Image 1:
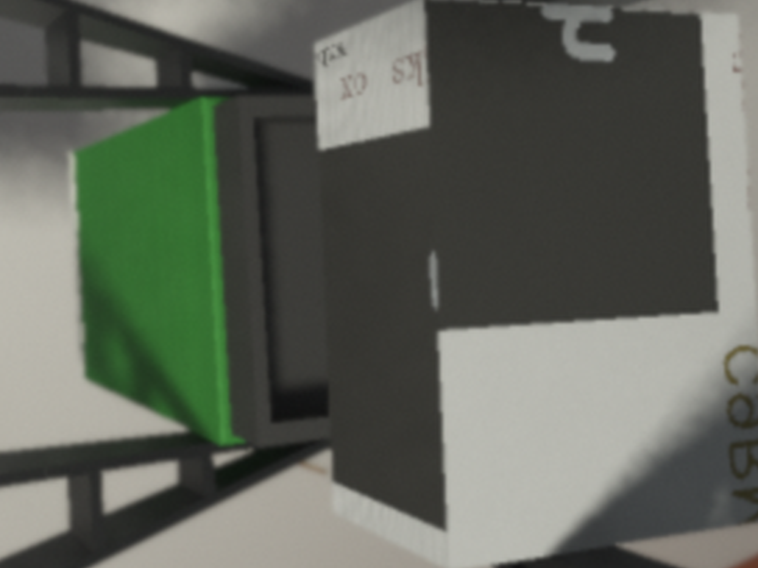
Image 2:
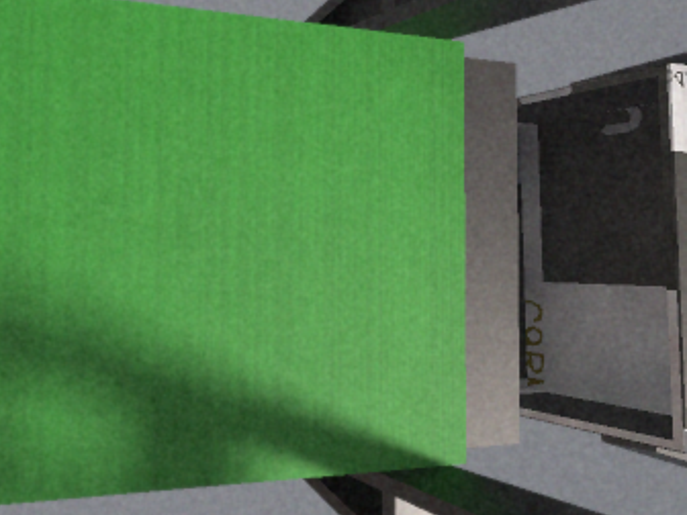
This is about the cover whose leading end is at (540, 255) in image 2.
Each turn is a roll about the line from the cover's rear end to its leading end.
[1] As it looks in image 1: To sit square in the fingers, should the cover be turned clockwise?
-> yes
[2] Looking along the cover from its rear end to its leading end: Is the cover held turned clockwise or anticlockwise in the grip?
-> anticlockwise
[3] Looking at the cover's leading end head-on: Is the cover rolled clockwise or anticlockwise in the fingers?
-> clockwise
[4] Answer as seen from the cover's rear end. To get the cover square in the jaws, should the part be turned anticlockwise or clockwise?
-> clockwise
